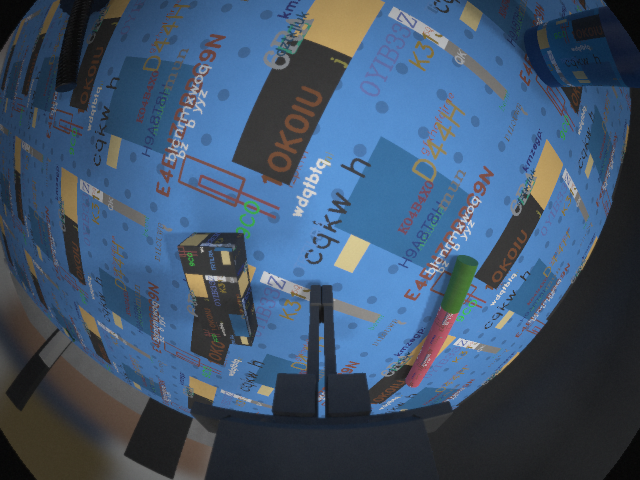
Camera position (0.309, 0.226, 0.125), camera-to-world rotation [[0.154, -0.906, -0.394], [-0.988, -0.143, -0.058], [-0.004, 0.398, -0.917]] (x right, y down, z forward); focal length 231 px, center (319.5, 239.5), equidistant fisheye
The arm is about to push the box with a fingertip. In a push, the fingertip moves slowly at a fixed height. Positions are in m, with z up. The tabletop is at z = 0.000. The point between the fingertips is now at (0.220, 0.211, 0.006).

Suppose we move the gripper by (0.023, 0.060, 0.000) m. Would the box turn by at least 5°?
Yes
